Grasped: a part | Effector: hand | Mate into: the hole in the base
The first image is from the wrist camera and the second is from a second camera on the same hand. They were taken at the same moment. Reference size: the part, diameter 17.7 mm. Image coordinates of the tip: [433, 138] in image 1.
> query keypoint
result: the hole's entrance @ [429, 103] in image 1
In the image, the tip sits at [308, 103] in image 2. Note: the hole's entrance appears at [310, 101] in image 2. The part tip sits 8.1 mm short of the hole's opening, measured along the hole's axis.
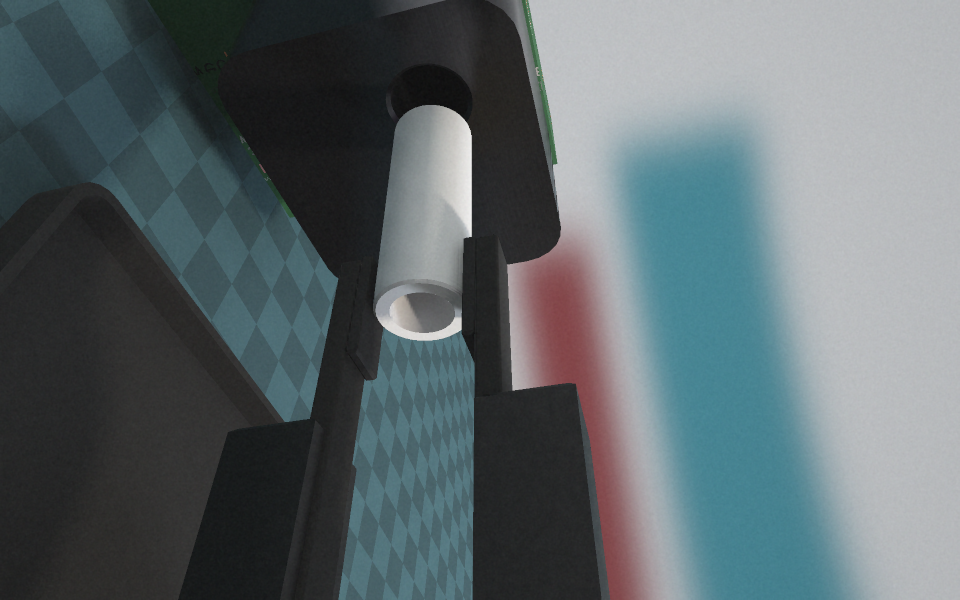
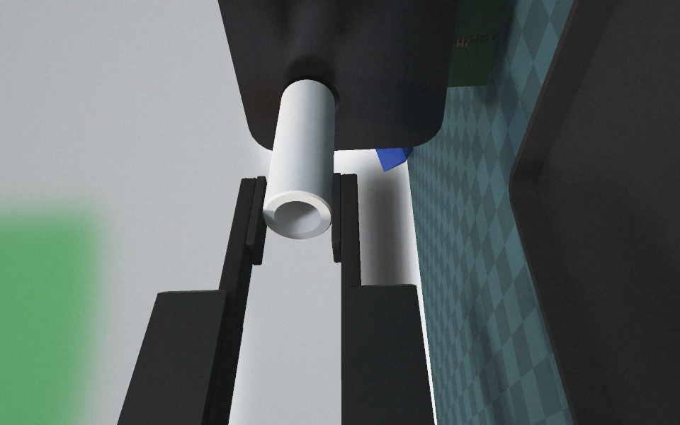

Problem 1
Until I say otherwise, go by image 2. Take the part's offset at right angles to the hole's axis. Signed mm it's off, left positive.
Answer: 1 mm
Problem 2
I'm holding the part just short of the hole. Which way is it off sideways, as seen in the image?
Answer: Left.
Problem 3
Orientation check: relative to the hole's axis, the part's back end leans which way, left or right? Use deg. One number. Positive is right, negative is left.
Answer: 0
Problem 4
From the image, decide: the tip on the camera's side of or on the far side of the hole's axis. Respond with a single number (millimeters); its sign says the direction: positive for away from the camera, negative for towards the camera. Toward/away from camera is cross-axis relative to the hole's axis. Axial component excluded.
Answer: -4
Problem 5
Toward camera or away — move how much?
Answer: 4 mm away from the camera.
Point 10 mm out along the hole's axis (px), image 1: [427, 128]
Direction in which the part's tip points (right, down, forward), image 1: [-0.01, -0.77, 0.64]
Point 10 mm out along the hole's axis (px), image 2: [309, 117]
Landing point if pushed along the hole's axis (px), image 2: [309, 90]
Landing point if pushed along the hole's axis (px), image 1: [434, 117]
